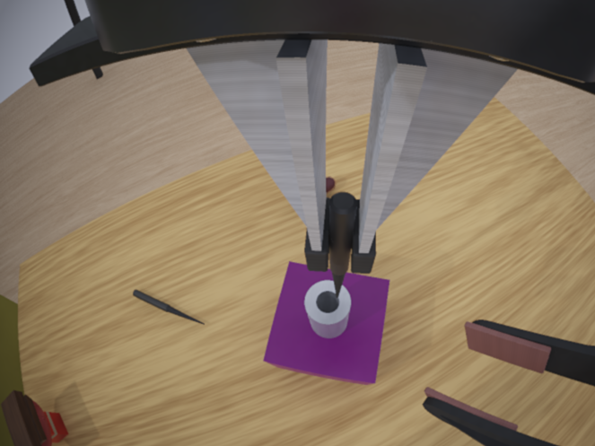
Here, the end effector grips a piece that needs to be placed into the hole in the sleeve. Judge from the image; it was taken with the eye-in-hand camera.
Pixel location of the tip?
[337, 296]

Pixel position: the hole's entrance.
[327, 301]

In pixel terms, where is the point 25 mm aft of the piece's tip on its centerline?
[338, 281]

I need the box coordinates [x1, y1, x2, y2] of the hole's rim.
[316, 290, 339, 313]

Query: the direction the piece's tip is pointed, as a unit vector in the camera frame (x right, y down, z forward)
[-0.08, 0.50, 0.86]

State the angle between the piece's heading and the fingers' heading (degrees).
0.9°

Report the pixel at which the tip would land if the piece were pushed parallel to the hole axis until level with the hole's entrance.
[337, 298]

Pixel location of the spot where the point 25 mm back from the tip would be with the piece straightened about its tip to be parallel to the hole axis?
[338, 280]

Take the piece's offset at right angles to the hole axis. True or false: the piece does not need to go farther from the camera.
True

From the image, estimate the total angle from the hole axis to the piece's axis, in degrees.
0.6°
